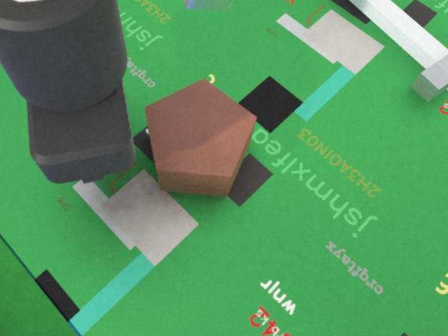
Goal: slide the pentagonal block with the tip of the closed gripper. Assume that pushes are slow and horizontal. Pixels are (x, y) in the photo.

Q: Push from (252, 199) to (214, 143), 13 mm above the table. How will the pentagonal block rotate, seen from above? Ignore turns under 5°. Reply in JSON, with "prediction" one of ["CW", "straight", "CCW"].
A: {"prediction": "CCW"}
